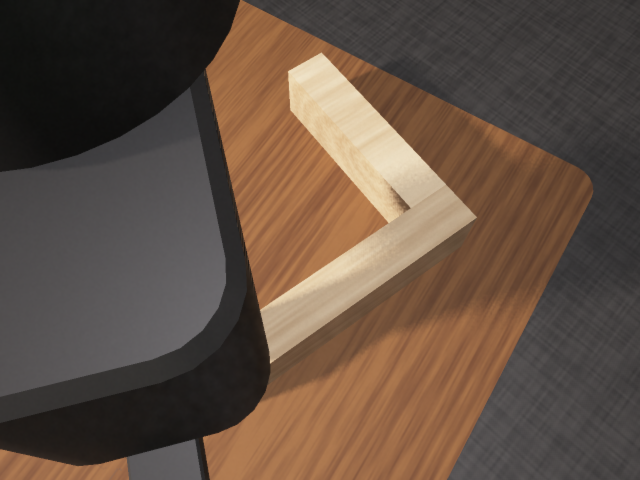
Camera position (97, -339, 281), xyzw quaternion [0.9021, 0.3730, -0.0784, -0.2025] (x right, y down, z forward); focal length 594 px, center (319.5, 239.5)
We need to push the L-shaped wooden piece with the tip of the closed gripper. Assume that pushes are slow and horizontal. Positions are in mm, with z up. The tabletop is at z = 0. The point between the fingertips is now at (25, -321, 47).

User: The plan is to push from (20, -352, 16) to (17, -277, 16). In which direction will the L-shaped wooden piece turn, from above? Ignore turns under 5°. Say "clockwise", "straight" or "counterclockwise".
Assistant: straight
